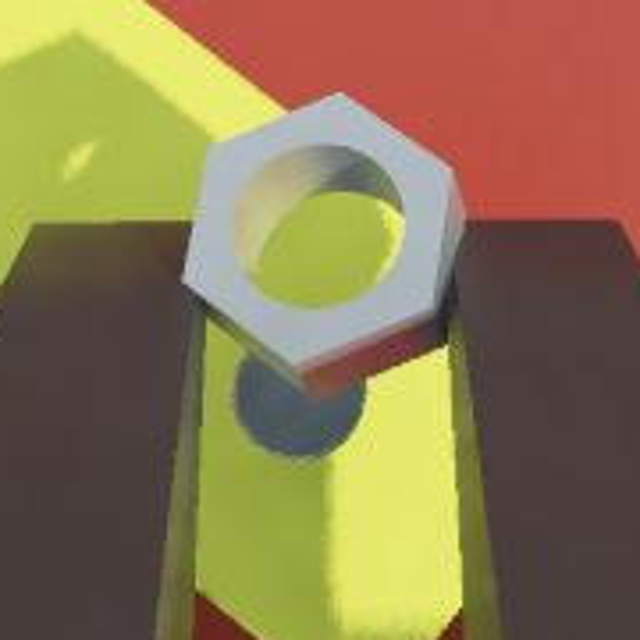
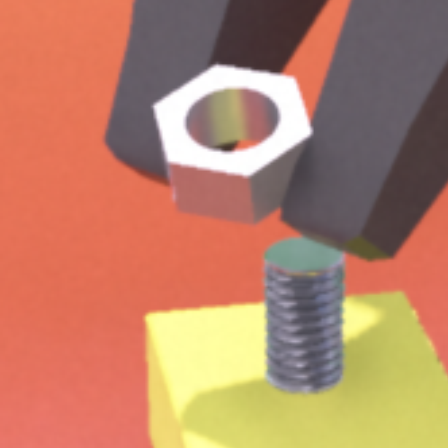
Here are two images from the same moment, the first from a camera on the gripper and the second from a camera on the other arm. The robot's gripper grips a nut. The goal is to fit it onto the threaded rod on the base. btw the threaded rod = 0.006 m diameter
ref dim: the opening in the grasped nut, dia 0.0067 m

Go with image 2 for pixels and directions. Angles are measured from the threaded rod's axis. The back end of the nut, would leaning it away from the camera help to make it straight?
Yes
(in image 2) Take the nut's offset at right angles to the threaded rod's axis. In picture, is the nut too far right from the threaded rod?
No
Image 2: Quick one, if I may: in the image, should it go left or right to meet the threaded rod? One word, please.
right
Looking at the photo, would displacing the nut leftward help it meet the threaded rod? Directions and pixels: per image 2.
No
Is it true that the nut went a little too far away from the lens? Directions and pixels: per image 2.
No
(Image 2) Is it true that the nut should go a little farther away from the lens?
Yes
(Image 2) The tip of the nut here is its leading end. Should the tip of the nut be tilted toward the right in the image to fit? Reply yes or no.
no
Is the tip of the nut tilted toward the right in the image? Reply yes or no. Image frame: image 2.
yes
